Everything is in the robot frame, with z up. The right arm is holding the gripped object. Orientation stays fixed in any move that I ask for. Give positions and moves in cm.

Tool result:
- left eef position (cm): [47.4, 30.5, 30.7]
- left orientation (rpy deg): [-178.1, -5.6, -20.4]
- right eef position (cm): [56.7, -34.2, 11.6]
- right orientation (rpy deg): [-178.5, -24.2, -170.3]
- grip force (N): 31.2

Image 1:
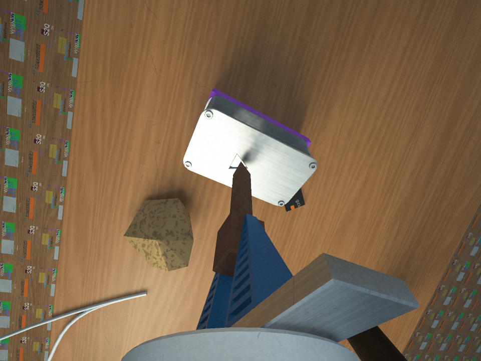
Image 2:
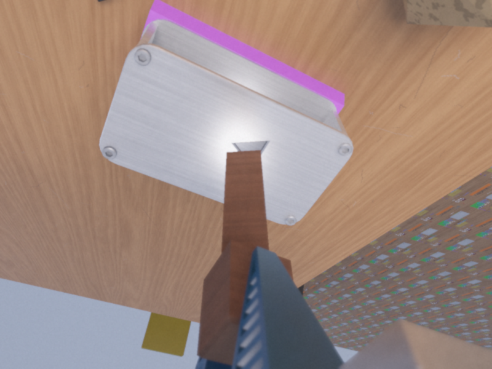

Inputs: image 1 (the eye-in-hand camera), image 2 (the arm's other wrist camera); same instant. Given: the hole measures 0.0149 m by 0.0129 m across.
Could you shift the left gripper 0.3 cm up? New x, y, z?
[47.4, 30.5, 31.0]
